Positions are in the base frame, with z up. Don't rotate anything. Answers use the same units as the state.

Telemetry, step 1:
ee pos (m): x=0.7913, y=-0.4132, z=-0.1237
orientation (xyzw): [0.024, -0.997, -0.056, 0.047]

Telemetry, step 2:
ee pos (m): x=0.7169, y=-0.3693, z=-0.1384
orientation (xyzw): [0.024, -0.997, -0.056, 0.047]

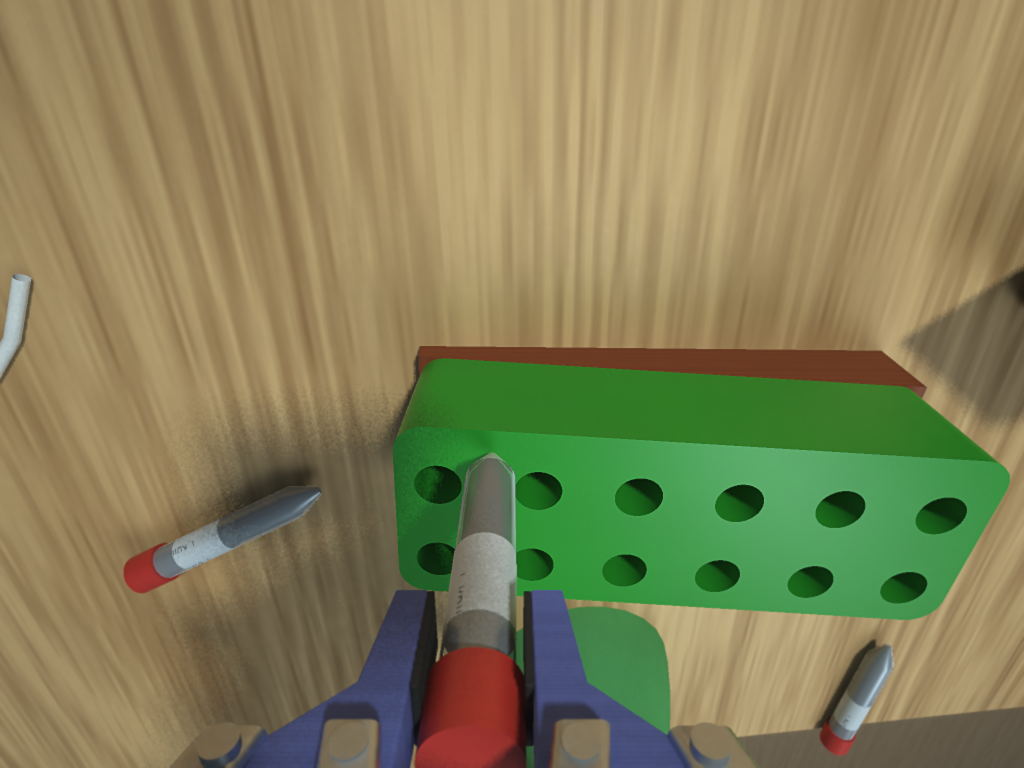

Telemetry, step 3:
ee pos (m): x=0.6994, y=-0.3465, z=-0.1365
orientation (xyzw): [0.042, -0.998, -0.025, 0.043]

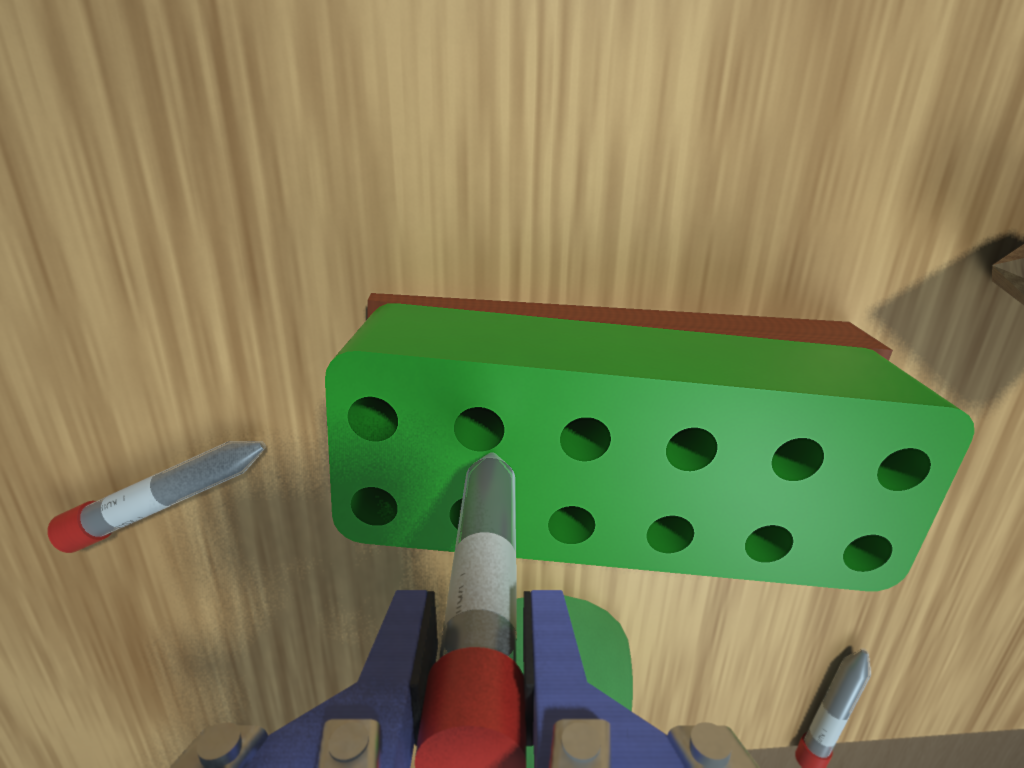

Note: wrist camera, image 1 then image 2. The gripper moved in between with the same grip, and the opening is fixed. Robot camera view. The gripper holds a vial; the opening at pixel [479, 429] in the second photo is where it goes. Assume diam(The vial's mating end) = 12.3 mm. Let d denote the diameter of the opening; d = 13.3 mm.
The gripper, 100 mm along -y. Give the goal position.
x=0.6994, y=-0.4465, z=-0.1365
